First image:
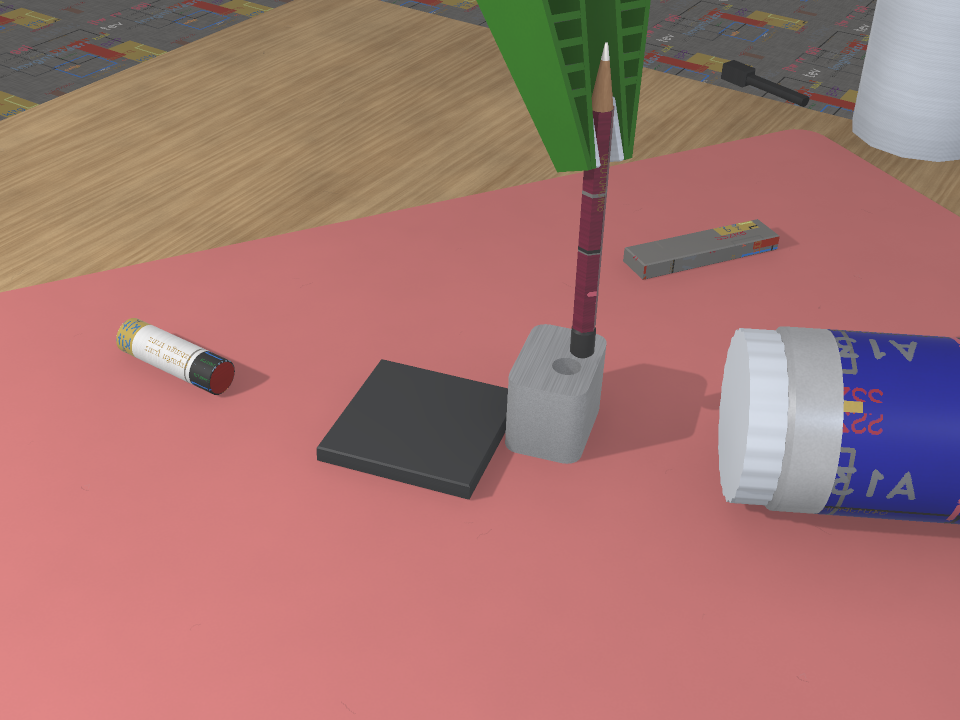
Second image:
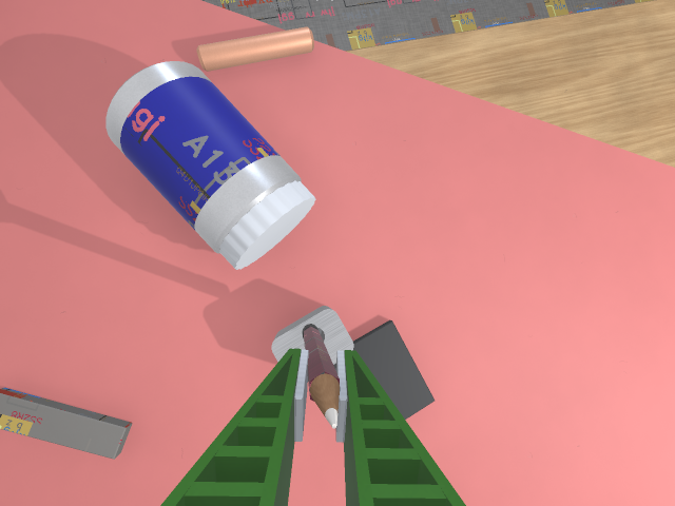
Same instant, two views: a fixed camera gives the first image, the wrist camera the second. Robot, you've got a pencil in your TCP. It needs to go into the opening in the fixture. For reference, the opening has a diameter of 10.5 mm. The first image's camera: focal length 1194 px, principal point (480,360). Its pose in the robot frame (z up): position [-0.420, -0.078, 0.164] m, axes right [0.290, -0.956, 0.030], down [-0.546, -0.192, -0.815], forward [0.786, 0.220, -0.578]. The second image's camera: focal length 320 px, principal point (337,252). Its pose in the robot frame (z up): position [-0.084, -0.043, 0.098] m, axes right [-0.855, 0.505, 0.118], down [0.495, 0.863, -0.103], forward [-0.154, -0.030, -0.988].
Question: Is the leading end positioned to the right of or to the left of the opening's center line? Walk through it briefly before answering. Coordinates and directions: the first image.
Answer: Leading end at (581,353), opening at (566,366)
Gap along the axis ≈ 6.4 mm
Pushed straight in, it lands at (580,367)
Its miss has a component of 13.8 px to the right
Scale that way ≈ 2.81 px/mm
Offset = 13.8 / 2.81 = 4.9 mm
So: Right
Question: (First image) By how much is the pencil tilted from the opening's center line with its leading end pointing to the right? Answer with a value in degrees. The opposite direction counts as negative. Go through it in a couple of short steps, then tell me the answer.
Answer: Leading end at (581,353)
50 mm back along its center line: (591,228)
If it were straight, that would be at (594,228)
The difference has a component of 2.2 px to the left
At about 3.05 px/mm, that's 2.2 / 3.05 = 0.7 mm
Its tail end leans asin(0.7 / 50) = 1° that way, so its leading end points to the right
So: +1
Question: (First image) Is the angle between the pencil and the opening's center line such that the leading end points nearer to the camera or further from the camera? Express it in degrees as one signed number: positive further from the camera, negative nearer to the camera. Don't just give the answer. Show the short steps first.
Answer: If it were straight, the pencil would be seen about 55° from end-on
It's seen about 56° from end-on
Its tail end leans 56 - 55 = 1° further from the camera, so its leading end points nearer to the camera
So: -1
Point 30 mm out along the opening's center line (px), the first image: (573,295)
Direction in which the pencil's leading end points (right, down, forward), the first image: [-0.02, 0.82, 0.57]
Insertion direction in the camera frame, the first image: [-0.03, 0.82, 0.58]
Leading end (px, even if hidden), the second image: (310,331)
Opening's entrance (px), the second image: (315,337)
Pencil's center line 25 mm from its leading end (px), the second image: (312,340)
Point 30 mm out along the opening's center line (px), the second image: (318,347)
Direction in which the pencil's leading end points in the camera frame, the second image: [-0.12, 0.09, 0.99]
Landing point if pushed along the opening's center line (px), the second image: (309,330)
